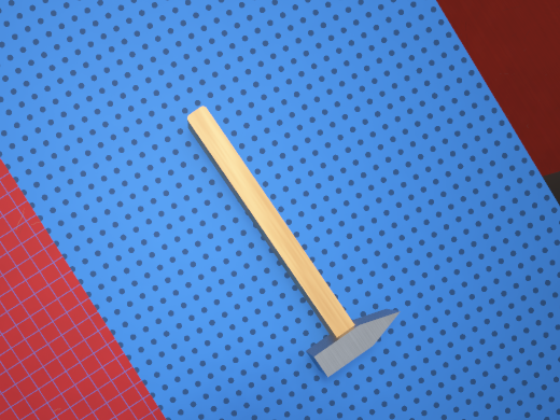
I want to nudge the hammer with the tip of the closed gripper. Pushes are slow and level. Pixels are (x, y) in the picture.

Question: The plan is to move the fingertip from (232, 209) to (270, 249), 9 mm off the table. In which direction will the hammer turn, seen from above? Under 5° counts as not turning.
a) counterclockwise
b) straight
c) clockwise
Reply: b
